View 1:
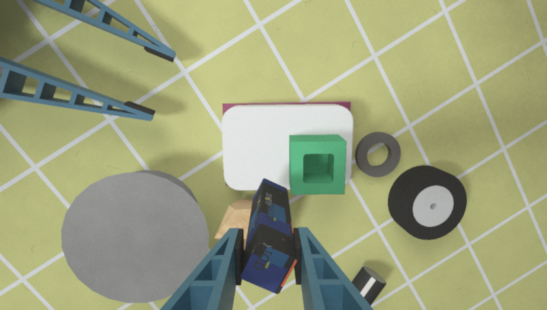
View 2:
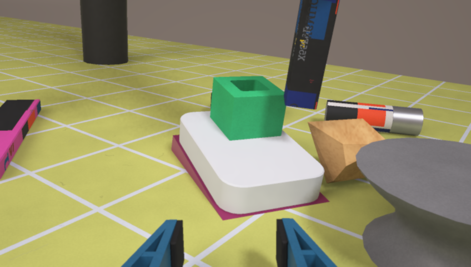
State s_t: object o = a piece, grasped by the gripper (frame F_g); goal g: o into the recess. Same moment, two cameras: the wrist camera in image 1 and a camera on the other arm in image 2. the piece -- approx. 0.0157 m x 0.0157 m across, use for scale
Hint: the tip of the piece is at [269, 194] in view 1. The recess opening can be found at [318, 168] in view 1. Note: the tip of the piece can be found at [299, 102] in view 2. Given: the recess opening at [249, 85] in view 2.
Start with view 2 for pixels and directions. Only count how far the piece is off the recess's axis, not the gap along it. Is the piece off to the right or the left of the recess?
It's off to the right.

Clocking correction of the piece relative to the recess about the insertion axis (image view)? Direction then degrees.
CCW 26 deg

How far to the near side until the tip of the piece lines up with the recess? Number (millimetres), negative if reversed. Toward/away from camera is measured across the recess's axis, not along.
-16.3

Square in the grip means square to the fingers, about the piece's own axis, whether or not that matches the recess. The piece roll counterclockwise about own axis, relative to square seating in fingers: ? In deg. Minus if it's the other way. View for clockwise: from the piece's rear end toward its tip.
-26

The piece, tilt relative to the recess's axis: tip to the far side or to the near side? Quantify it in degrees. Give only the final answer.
0°

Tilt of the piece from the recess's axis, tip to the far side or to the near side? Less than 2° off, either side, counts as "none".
none

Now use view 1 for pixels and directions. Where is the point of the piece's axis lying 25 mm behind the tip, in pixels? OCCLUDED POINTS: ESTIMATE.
[269, 211]

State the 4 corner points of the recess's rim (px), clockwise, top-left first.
[303, 153], [334, 153], [333, 183], [303, 183]

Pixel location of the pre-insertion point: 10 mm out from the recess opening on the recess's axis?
[320, 173]

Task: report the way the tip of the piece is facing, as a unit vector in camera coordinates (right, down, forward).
[0.00, -0.23, 0.97]

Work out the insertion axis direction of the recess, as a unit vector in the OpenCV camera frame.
[0.00, -0.22, 0.98]

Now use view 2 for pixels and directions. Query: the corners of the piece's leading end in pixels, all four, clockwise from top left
[283, 95], [313, 99], [316, 110], [284, 105]

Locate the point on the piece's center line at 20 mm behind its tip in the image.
[306, 63]

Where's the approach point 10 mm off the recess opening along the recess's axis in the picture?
[251, 67]

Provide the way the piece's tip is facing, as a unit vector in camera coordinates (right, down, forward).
[-0.11, 0.90, 0.42]

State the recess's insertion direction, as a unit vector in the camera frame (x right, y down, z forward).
[-0.11, 0.90, 0.43]

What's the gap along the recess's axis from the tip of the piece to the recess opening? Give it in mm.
0.2 mm

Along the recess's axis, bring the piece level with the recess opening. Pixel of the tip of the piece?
[299, 102]

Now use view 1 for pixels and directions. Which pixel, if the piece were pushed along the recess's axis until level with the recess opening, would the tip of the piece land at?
[269, 194]

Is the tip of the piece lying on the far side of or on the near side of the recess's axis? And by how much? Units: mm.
9.4 mm to the far side

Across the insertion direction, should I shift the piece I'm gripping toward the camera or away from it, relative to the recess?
I should shift it toward the camera.
